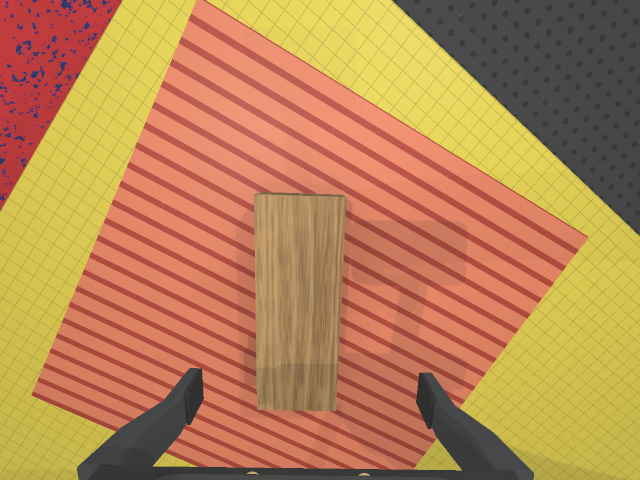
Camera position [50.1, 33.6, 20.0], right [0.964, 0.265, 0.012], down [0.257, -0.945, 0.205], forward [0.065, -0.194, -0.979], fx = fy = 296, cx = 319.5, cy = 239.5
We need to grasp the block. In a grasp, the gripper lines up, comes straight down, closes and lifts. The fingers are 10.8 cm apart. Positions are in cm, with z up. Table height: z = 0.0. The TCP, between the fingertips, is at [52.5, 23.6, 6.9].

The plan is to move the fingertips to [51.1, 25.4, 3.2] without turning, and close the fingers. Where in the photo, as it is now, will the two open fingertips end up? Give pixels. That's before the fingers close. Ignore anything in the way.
[208, 311] and [384, 315]

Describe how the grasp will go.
The fingers miss it, and close on air.
